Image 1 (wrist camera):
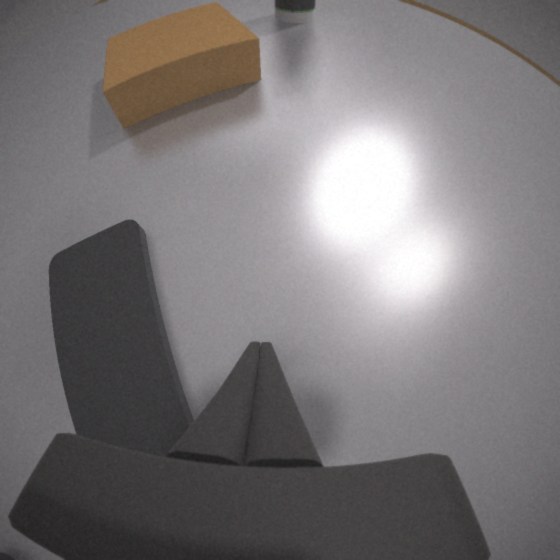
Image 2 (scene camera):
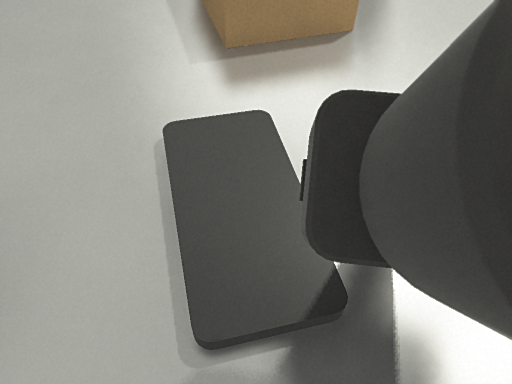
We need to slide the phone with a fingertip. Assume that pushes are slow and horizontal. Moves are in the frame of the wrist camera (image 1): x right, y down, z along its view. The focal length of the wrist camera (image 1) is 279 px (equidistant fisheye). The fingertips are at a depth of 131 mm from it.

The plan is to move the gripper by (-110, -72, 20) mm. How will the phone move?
It slides, and turns counterclockwise by about 20° (seen from above).
